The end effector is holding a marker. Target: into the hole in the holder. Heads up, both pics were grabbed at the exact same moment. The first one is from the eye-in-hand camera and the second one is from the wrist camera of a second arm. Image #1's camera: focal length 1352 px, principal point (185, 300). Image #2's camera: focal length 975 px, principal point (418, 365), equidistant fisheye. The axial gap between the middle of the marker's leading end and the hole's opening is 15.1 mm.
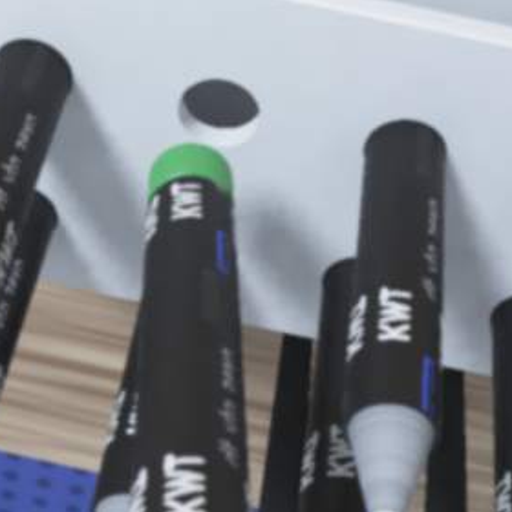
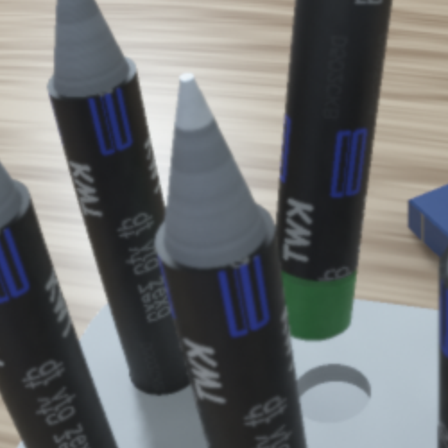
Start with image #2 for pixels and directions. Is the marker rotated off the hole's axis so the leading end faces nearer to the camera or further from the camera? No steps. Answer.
nearer

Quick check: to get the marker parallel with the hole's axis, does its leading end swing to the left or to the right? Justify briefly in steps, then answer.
Leading end at (309, 322)
30 mm back along its center line: (329, 126)
If it were straight, that would be at (289, 146)
The difference has a component of 42.8 px to the right
At about 7.99 px/mm, that's 42.8 / 7.99 = 5.4 mm
Its tail end leans asin(5.4 / 30) = 10° that way, so its leading end points to the left
Answer: right

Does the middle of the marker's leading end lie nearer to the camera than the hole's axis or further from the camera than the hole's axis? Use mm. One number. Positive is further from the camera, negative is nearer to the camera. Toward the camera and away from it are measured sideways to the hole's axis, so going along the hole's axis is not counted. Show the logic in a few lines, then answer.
Image #2: leading end at (309, 322), hole at (331, 392)
Image #1: leading end at (190, 177), hole at (218, 113)
Let g be the gap along the axis, d the offset away from image #2's camera, and s the offset to the right in image #2
s ≈ -1.9 mm
In image #2 it looks 10.3 mm out along the axis: 0.67 g + 0.74 d + 0.01 s = 10.3
In image #1 it looks 9.5 mm out along the axis: 0.61 g - 0.74 d - 0.28 s = 9.5
Solving: g = 15.1 mm, d = 0.3 mm
Answer: 0.3
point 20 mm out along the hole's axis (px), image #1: (200, 201)
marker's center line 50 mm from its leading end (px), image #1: (190, 394)
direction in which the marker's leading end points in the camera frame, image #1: [0.00, -0.54, 0.84]
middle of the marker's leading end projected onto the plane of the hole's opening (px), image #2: (318, 392)
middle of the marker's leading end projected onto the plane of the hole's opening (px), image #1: (205, 112)

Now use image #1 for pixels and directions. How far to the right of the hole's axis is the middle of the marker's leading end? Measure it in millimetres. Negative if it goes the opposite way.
-1.9

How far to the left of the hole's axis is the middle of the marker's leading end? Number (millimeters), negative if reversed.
1.9
